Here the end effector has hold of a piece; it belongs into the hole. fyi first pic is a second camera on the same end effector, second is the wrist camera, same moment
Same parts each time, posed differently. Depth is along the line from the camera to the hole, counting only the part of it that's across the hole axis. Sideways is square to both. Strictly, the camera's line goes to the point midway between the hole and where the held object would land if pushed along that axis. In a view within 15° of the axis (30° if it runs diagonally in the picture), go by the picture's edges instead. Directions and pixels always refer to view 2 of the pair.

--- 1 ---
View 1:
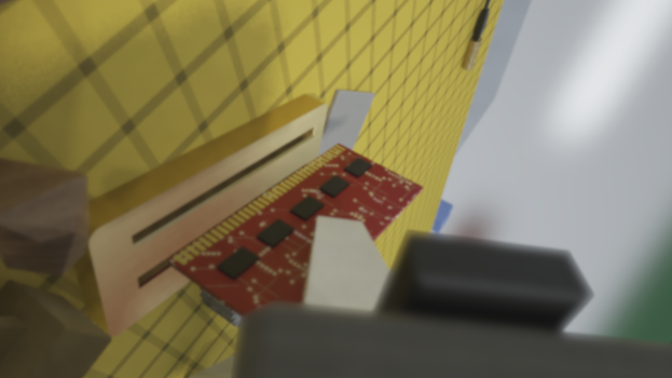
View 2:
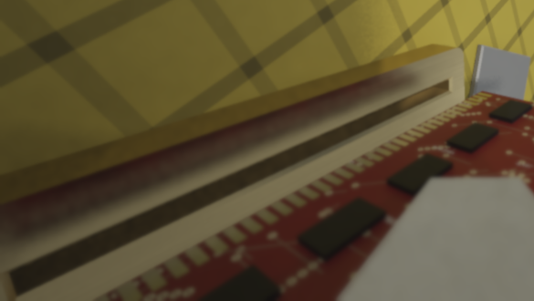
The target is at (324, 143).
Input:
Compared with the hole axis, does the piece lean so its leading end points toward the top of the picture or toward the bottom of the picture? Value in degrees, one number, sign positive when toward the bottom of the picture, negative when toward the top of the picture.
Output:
0
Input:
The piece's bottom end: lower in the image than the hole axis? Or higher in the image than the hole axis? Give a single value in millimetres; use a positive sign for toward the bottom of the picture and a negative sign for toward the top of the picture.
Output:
0.0
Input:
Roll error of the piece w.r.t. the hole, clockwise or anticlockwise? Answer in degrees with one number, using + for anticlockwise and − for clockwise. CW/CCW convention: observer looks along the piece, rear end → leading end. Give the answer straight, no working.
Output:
0
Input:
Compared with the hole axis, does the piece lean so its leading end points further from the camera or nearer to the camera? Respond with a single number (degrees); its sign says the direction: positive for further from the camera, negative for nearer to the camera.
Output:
0
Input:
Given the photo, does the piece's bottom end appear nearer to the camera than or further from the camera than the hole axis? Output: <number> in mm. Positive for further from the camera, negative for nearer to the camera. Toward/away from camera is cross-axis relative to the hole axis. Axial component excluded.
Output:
0.0
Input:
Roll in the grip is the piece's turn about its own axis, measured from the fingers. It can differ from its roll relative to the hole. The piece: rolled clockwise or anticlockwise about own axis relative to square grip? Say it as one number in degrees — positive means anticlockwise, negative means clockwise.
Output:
0
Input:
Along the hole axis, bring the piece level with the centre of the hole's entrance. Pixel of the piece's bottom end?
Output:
(324, 143)

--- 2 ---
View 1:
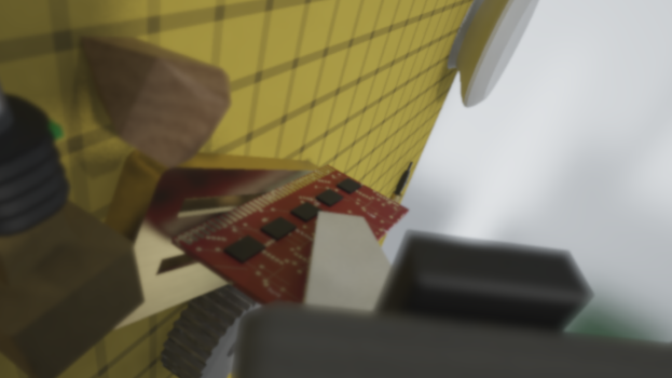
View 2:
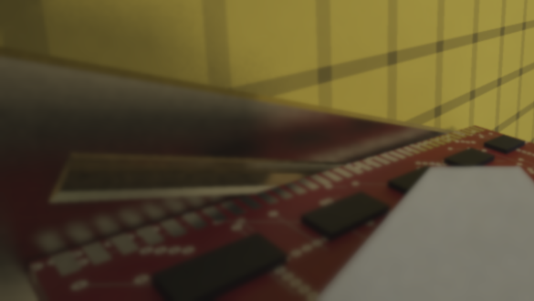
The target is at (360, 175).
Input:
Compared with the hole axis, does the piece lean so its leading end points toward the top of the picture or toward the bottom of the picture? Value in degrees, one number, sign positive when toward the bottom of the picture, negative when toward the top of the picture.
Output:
-1
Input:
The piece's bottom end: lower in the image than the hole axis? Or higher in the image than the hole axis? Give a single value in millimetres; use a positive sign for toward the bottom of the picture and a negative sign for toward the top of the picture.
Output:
-1.4
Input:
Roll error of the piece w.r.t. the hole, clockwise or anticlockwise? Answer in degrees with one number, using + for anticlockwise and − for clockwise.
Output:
16
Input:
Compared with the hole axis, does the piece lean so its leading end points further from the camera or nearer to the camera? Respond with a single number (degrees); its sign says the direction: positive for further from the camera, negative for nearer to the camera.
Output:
1
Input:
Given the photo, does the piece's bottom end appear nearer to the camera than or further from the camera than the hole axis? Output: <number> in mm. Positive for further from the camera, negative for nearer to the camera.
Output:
-2.6
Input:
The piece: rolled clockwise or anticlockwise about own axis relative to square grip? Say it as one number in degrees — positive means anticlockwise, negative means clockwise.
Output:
-13
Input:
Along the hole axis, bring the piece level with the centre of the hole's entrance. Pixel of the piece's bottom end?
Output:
(354, 163)

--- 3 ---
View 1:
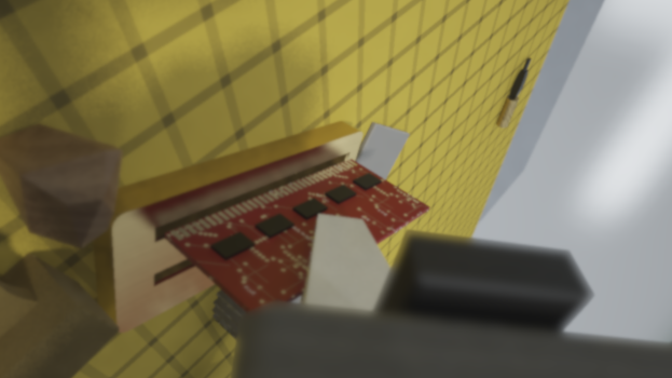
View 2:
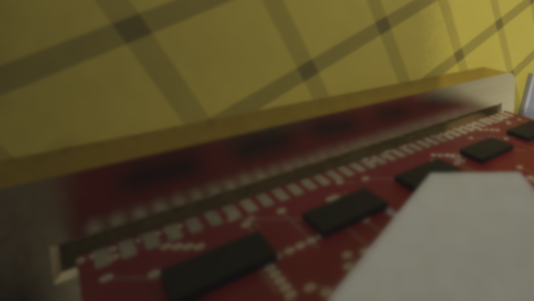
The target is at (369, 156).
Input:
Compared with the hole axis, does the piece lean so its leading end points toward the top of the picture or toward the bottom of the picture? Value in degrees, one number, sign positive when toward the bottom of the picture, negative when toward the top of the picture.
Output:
0
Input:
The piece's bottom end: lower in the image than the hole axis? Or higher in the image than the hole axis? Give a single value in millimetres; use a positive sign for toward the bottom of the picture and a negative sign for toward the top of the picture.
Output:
-0.2
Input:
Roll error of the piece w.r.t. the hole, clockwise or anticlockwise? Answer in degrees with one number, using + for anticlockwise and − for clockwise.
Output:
0
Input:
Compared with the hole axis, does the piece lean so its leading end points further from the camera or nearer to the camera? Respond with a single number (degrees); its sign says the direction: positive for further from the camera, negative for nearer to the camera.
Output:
1
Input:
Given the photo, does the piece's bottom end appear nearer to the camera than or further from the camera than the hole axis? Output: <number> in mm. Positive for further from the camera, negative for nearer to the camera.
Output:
0.3
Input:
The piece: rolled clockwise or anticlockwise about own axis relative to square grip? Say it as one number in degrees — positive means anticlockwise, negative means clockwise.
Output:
-6
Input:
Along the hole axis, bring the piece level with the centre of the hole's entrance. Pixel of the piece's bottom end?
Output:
(371, 155)

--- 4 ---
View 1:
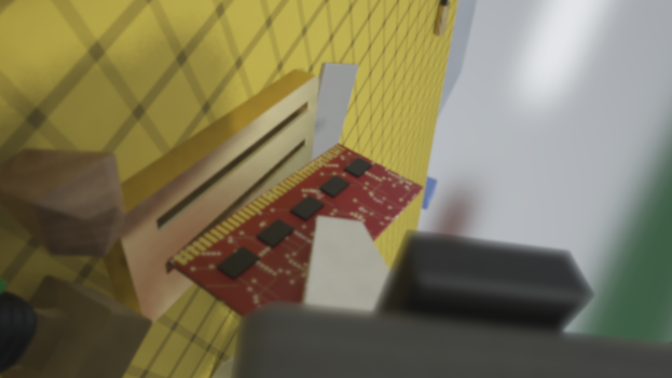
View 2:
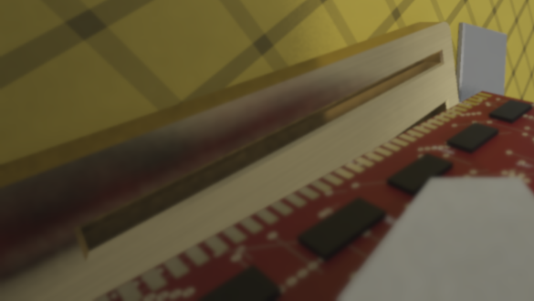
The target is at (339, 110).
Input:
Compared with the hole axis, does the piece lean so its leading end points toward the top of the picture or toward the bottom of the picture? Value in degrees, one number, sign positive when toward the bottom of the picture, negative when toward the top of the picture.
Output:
-7
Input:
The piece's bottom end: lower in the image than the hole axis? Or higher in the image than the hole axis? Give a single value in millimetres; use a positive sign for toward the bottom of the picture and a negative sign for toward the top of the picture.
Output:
7.7
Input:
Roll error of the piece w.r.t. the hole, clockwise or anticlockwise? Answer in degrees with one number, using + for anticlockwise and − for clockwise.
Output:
-2
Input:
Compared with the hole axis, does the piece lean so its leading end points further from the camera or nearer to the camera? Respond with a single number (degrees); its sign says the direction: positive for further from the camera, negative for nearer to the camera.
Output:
3
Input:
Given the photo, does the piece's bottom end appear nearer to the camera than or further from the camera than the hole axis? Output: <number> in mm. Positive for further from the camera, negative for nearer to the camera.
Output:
-3.4
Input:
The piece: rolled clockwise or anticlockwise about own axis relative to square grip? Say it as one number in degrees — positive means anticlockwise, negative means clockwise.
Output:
0
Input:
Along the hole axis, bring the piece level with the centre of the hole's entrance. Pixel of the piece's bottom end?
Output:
(314, 149)

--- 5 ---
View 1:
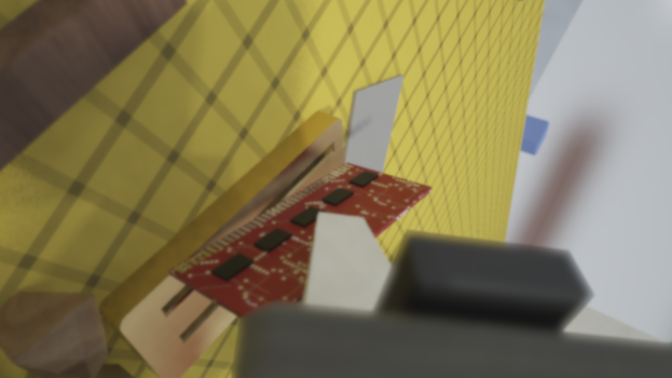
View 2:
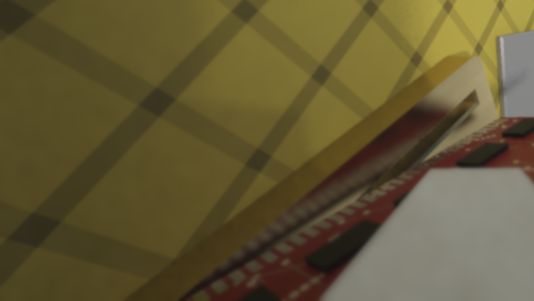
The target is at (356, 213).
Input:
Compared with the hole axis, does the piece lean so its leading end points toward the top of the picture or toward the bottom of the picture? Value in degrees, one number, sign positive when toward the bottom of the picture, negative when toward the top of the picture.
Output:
4
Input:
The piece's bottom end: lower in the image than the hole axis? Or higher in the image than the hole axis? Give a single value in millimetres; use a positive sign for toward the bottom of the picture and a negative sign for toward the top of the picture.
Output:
-4.2
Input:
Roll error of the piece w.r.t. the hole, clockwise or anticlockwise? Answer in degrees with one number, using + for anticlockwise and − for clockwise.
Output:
-14
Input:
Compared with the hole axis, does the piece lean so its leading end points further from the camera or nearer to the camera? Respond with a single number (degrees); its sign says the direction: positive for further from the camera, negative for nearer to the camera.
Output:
8
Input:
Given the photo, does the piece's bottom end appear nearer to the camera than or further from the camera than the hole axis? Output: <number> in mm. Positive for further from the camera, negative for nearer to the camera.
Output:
0.6
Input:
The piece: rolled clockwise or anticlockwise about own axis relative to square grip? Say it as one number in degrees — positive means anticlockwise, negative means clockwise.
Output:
1
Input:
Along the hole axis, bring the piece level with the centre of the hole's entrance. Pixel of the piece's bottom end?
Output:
(370, 189)

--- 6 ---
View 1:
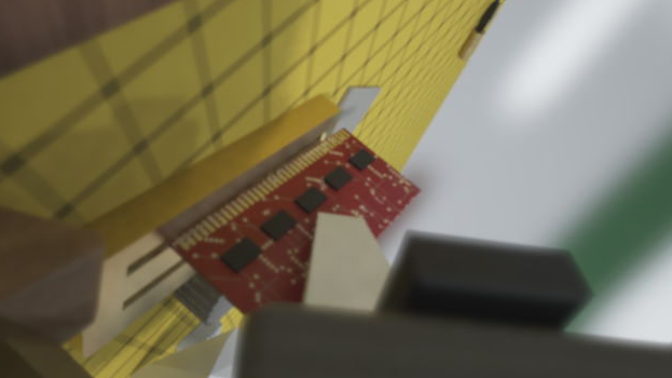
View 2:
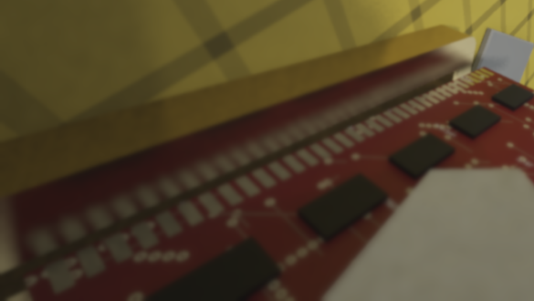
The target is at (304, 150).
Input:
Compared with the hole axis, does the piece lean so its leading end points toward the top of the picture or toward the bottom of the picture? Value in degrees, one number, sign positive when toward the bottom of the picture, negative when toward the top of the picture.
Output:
-1
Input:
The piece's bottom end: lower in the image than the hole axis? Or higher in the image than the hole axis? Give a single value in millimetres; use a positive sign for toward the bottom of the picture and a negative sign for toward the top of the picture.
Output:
-7.5
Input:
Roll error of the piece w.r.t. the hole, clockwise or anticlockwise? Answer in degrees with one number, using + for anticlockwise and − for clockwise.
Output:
0
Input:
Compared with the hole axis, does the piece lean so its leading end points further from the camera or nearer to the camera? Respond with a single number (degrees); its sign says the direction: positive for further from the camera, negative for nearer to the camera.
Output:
0
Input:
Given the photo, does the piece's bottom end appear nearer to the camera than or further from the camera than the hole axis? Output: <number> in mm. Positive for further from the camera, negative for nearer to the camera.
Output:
6.0
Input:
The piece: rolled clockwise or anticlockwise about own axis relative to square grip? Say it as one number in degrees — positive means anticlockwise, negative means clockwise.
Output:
0
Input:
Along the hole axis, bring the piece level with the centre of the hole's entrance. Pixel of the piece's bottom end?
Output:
(357, 123)
